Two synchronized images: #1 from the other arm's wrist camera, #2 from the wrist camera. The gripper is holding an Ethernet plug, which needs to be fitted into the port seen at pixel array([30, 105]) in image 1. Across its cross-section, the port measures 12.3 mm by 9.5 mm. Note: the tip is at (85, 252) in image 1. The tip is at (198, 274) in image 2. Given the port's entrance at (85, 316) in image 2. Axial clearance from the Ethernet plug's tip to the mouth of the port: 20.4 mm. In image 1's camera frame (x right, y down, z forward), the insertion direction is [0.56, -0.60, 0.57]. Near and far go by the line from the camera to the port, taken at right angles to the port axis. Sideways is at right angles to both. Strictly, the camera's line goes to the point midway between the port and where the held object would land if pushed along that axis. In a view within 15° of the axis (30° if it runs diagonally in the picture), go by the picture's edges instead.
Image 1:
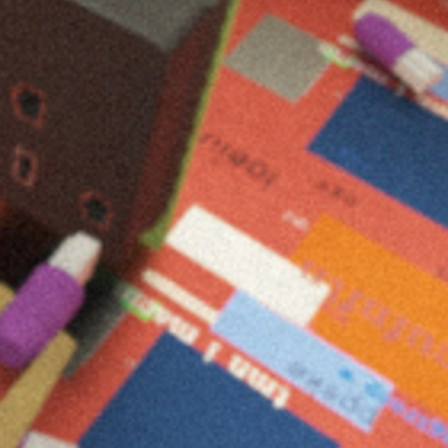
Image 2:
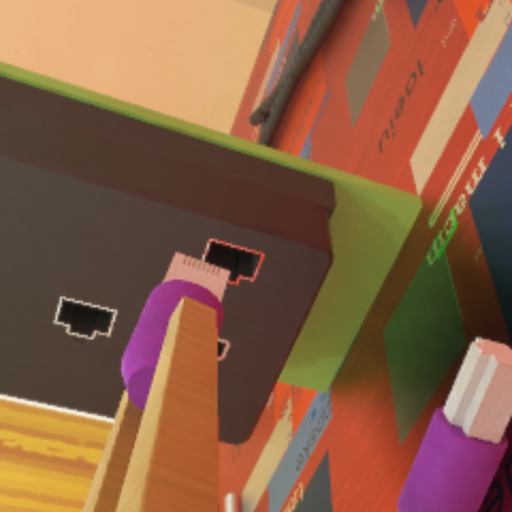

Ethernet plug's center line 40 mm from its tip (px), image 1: (10, 348)
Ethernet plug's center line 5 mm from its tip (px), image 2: (194, 286)
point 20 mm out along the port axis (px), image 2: (72, 372)
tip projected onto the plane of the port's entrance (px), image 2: (202, 221)
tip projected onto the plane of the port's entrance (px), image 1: (124, 205)
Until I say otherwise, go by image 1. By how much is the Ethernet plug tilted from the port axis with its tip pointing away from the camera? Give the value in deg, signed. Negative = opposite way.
10
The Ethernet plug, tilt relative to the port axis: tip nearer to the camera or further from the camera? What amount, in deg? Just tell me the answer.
further, 10°
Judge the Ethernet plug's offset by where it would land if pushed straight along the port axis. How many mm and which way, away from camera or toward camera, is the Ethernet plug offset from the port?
5 mm away from the camera.
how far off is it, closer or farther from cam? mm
farther, 5 mm
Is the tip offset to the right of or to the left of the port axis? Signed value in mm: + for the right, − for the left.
39
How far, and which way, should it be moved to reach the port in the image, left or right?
39 mm left
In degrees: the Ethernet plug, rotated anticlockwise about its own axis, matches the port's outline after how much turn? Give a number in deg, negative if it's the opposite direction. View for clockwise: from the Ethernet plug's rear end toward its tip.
0
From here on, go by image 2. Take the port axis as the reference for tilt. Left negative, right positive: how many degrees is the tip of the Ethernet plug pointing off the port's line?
8°
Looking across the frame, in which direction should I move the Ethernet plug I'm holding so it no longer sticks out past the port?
To the left.
